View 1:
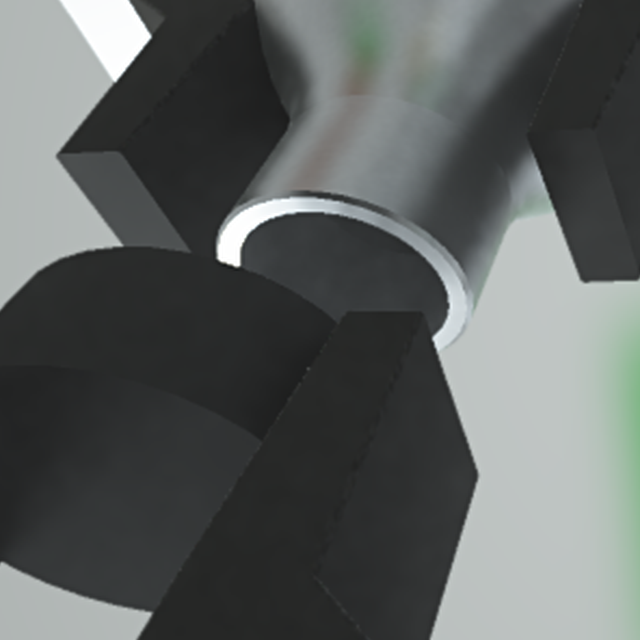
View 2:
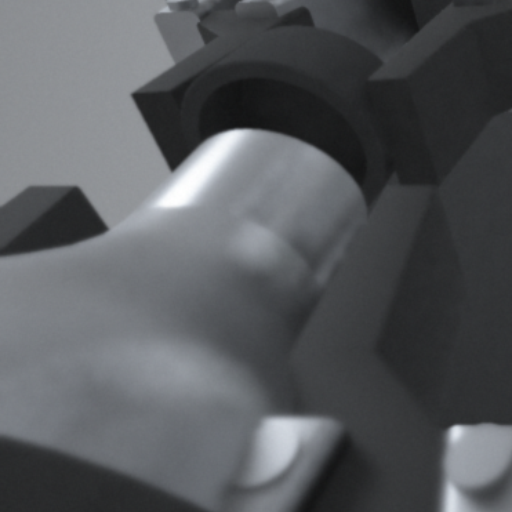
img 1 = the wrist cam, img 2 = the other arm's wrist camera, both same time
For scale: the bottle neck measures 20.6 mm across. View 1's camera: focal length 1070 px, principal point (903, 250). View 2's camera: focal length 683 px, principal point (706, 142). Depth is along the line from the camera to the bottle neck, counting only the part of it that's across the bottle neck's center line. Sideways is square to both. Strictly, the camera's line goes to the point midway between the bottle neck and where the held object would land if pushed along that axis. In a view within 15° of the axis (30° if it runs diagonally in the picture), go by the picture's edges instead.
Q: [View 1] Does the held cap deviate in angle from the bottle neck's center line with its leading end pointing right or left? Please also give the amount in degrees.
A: Right, 3°

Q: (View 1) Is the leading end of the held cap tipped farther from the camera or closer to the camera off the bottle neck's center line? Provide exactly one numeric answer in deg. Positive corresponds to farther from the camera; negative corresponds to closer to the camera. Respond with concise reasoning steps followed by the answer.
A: Leading end at (211, 380)
10 mm back along its center line: (139, 484)
If it were straight, that would be at (144, 491)
The difference has a component of 4.4 px closer to the camera
At about 7.31 px/mm, that's 4.4 / 7.31 = 0.6 mm
Its back end leans asin(0.6 / 10) = 3° that way, so its leading end points farther from the camera
Final answer: 3
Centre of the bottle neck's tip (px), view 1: (346, 286)
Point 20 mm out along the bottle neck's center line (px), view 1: (240, 485)
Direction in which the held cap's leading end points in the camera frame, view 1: [0.00, -0.63, 0.78]
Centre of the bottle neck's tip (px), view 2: (282, 195)
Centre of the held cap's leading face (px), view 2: (284, 149)
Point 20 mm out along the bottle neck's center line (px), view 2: (350, 107)
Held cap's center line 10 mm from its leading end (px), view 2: (319, 114)
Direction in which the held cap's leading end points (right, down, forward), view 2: [0.00, 0.53, -0.85]
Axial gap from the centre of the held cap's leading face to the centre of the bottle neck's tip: 11.1 mm
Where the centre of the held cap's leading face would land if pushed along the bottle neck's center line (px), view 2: (239, 202)
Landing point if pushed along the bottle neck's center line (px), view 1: (273, 279)

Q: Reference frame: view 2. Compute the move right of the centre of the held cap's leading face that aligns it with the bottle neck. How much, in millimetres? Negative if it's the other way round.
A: 3.2

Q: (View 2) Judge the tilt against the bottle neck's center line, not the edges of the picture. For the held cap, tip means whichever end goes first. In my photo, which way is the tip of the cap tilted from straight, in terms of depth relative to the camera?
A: Toward the camera
